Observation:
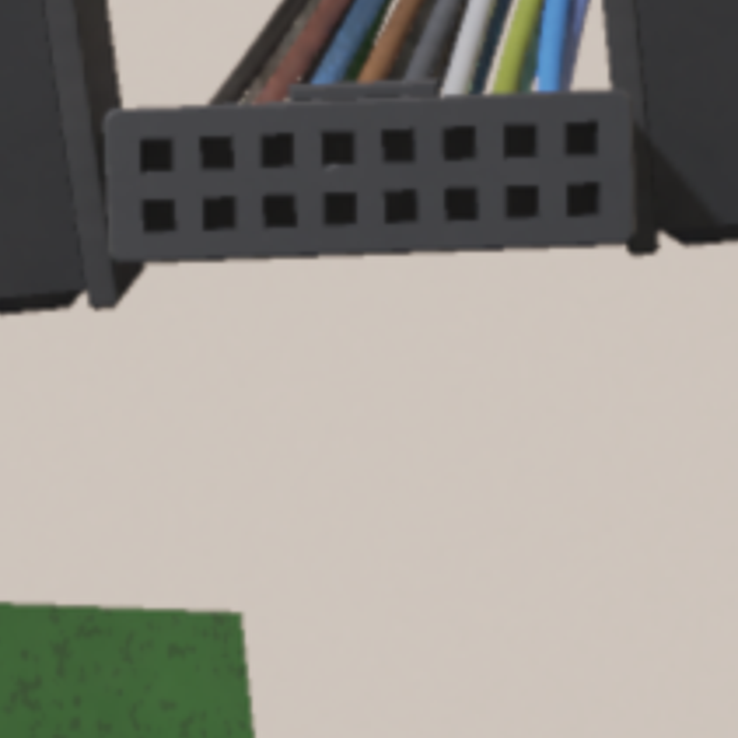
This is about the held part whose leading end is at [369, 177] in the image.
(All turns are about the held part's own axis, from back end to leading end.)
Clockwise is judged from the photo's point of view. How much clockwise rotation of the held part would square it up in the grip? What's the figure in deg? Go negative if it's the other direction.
-4
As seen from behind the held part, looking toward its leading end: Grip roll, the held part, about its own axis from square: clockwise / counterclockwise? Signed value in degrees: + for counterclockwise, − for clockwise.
4
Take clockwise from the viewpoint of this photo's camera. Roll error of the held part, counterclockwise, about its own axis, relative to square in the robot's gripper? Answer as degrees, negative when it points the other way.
-4
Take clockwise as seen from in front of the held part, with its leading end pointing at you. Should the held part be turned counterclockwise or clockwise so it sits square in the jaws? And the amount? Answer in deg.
counterclockwise, 4 degrees
